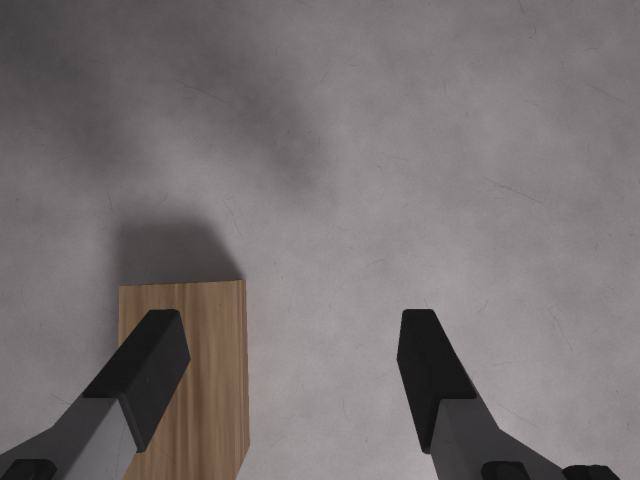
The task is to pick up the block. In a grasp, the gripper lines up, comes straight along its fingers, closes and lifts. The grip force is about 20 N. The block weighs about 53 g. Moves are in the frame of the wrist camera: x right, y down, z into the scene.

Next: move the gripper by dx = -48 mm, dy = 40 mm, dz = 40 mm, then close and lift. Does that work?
Yes.

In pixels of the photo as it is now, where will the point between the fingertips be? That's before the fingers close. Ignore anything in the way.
[190, 398]

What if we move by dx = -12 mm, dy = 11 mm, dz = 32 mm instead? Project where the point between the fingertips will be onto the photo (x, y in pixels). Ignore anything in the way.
[269, 337]
